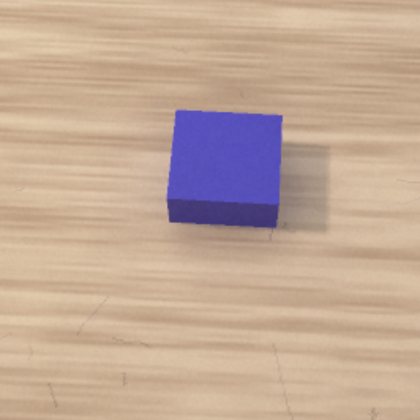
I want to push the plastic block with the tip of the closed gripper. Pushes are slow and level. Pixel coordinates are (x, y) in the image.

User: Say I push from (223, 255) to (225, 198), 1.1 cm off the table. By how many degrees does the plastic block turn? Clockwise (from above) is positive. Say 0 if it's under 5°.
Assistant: 0

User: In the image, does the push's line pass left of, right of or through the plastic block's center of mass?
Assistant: Through it

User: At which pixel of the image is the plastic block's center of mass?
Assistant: (225, 168)
